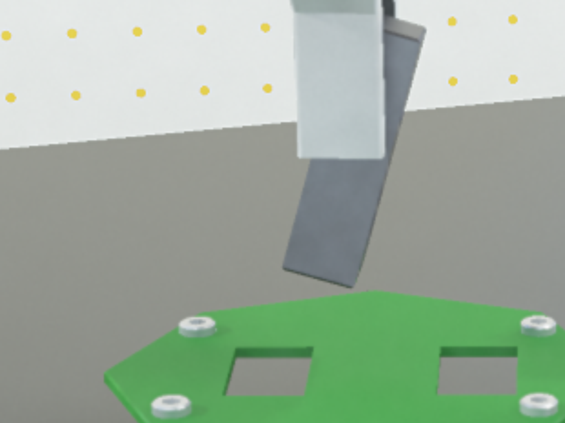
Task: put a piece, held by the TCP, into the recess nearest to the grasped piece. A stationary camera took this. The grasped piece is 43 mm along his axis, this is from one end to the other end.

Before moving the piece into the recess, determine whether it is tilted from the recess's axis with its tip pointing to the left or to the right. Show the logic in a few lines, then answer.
Tip at (322, 267)
30 mm back along its center line: (368, 98)
If it were straight, that would be at (317, 96)
The difference has a component of 51.5 px to the right
At about 6.05 px/mm, that's 51.5 / 6.05 = 8.5 mm
Its upper end leans asin(8.5 / 30) = 16° that way, so its tip points to the left
Final answer: Left

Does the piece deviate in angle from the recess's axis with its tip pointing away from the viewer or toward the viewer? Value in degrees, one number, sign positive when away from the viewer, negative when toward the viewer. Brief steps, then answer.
If it were straight, the piece would be seen about 72° from end-on
It's seen about 79° from end-on
Its upper end leans 79 - 72 = 7° away from the viewer, so its tip points toward the viewer
Final answer: -7

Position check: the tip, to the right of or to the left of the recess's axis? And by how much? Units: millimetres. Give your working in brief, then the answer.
Tip at (322, 267), recess at (269, 370)
Gap along the axis ≈ 18.4 mm
Pushed straight in, it lands at (326, 369)
Its miss has a component of 57.1 px to the right
Scale that way ≈ 5.9 px/mm
Offset = 57.1 / 5.9 = 9.7 mm
Final answer: 9.7 mm right

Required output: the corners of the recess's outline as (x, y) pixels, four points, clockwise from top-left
(235, 347), (314, 346), (303, 395), (222, 396)

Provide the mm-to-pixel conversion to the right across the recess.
5.9

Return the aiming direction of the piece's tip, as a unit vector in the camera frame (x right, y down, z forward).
[-0.29, 0.94, 0.19]
